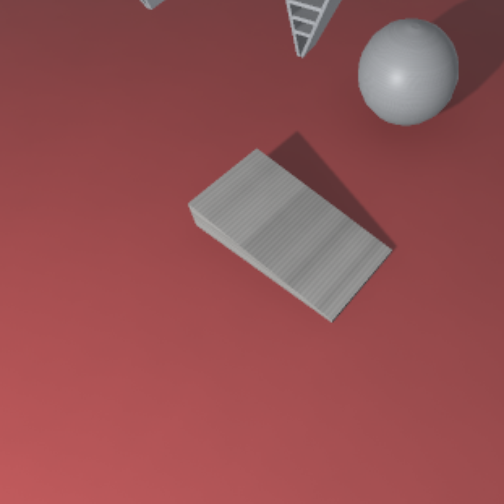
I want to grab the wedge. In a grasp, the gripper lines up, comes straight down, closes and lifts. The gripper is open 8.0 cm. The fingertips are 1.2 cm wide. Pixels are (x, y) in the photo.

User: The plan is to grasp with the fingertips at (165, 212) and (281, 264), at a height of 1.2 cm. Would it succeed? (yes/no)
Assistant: no
